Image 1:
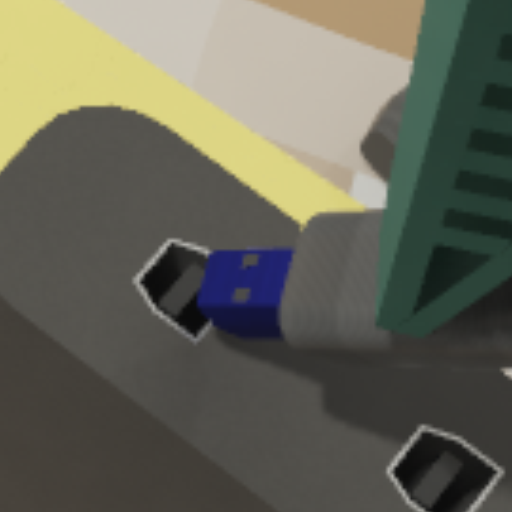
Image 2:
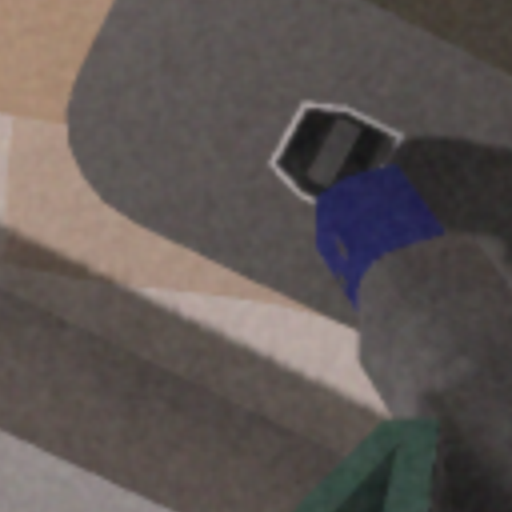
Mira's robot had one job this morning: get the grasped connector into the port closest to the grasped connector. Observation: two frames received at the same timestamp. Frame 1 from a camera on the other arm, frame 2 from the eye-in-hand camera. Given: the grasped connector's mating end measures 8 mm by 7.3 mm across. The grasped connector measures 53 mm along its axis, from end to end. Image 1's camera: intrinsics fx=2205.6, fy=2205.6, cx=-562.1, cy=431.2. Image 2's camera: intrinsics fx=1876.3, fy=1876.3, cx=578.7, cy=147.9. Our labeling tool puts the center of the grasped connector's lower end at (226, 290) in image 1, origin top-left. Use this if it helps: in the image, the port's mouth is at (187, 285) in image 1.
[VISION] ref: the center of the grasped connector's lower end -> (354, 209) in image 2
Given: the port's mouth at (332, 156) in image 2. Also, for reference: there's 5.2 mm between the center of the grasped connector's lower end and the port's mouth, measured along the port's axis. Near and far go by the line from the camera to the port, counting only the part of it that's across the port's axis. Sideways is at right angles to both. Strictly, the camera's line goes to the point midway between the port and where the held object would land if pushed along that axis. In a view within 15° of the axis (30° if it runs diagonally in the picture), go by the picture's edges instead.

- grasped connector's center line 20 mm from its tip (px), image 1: (394, 288)
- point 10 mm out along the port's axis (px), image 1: (222, 241)
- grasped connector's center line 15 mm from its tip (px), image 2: (432, 325)
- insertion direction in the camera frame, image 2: [0.00, -0.40, 0.92]
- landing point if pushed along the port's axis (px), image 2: (361, 183)
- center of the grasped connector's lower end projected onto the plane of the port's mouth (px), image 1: (207, 312)

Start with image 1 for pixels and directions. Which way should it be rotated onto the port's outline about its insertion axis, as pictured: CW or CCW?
CW

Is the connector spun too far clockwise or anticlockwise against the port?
anticlockwise

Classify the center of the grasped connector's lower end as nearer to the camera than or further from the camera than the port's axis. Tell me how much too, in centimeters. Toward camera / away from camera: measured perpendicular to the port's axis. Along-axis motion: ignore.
0.10 cm nearer

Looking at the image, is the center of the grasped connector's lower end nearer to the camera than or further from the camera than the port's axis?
nearer

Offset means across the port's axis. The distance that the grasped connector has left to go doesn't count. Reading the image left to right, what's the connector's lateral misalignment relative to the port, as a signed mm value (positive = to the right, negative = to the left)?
+3.3 mm

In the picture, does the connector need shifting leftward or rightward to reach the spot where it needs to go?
It needs shifting leftward.

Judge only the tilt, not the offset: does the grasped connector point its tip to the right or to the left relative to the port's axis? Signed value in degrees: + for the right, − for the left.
-34.2

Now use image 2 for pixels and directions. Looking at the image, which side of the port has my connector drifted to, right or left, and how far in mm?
Right, 3.0 mm

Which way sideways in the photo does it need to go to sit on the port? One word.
left
